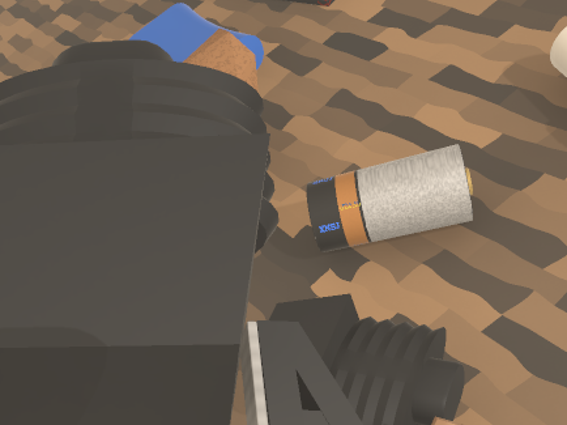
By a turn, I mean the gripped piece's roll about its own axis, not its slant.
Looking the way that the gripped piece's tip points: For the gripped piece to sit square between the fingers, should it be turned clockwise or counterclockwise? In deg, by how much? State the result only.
clockwise, 6°
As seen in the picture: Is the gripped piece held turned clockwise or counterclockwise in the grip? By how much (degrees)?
counterclockwise, 6°
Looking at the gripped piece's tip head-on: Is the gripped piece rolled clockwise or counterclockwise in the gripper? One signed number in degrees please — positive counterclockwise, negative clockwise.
-6
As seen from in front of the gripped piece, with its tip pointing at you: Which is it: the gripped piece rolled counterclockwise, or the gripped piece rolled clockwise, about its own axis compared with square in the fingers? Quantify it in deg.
clockwise, 6°
